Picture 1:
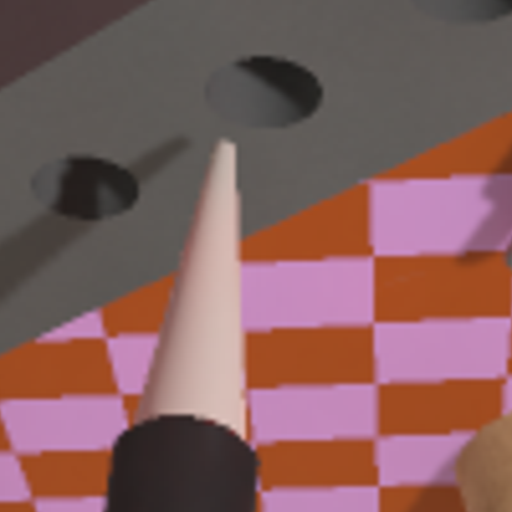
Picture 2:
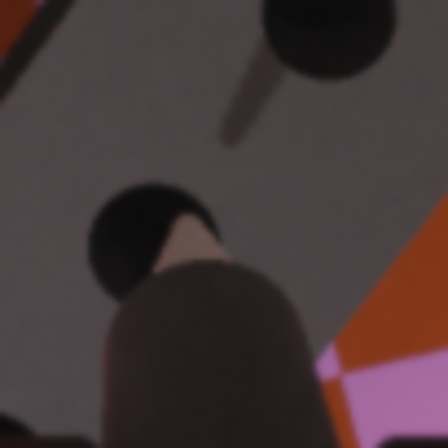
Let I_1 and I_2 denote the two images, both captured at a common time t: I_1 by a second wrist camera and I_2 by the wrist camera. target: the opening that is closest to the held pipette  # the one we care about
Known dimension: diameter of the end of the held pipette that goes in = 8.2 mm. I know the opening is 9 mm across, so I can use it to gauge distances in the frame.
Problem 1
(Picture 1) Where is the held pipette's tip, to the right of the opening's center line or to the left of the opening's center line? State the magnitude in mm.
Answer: left, 2.8 mm
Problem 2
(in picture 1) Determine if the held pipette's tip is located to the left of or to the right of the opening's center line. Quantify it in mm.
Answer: left, 2.8 mm
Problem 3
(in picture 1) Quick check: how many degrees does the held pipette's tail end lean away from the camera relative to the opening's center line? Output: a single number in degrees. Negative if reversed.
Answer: -0.8
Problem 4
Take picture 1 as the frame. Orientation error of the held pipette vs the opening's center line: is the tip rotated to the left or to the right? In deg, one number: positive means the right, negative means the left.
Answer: 3.3
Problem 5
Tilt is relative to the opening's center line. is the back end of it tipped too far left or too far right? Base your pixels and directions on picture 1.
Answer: left
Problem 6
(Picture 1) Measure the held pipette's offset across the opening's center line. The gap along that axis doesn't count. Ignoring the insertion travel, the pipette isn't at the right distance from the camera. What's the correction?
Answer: Bring it closer to the camera.
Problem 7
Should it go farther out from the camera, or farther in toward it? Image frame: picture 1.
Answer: Farther in toward the camera, 1.9 mm.
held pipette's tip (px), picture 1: [224, 147]
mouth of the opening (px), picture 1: [263, 93]
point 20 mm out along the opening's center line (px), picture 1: [254, 316]
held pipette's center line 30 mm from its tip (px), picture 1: [181, 493]
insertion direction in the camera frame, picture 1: [0.08, -0.85, 0.52]
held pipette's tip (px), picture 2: [188, 227]
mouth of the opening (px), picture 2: [154, 248]
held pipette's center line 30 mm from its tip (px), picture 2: [208, 376]
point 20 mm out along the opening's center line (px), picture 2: [138, 337]
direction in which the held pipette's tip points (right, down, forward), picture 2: [-0.06, -0.17, 0.98]
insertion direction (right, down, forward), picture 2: [0.00, -0.17, 0.99]
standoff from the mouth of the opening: 3.8 mm
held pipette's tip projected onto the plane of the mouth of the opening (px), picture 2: [189, 213]
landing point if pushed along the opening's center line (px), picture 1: [226, 107]
